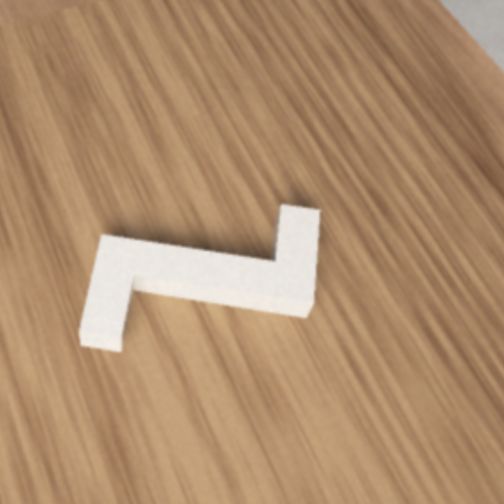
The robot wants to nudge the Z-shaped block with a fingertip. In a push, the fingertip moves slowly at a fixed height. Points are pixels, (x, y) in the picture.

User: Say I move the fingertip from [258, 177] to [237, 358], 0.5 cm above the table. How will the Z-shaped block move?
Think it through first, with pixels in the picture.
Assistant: In the picture, it goes mostly down.
The center of mass is at [203, 275].
The push's line passes right of the center of mass.
Pushing down, right of the center of mass, turns it clockwise.
Answer: It slides, and turns clockwise by about 45° (seen from above).
